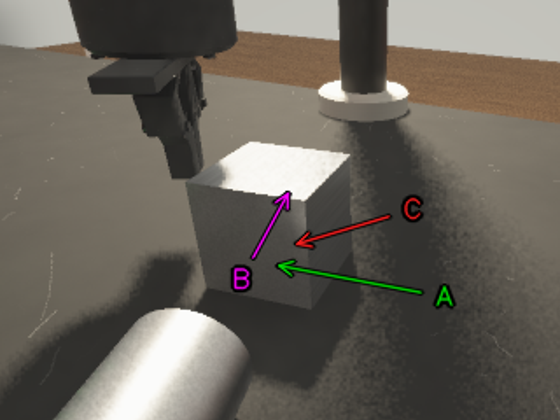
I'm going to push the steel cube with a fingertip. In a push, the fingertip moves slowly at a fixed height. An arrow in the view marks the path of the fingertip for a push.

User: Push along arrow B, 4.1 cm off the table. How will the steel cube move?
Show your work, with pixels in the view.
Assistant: The push goes from [252, 258] to [287, 193].
In the view, it goes mostly up.
The center of mass is at [279, 220]. Projected to the push's height, it's at [276, 191].
The push's line passes right of the center of mass.
Pushing up, right of the center of mass, turns it counterclockwise.
Answer: It slides, and turns counterclockwise by about 25° (seen from above).
